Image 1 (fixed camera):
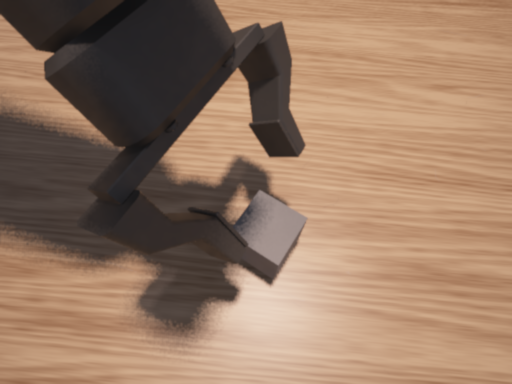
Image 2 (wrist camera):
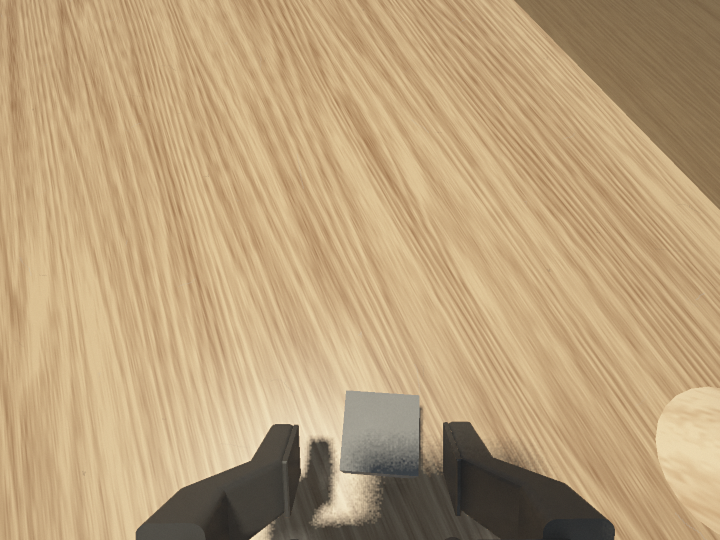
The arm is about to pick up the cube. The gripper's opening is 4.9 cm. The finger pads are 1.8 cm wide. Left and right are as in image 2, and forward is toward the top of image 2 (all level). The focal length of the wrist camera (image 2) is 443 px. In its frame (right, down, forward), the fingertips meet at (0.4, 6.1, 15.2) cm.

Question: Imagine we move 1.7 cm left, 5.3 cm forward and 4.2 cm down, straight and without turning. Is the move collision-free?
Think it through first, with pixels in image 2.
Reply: Path of the gripper's tip: (371, 447) to (334, 337)
Height above the table: 4.8 cm to 0.6 cm
After 2.4 cm, a finger hits the cube at (418, 420).
Answer: No.

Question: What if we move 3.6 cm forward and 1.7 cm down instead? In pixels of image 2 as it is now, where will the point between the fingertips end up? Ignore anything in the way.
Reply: (370, 358)

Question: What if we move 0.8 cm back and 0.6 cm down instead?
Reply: (371, 474)

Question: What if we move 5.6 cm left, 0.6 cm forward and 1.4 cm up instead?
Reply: (197, 424)

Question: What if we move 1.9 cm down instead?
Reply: (371, 452)

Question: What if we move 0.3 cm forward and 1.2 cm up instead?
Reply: (370, 434)

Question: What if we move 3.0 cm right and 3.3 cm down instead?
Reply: (444, 454)

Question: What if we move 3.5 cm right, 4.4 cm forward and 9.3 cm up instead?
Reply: (542, 165)
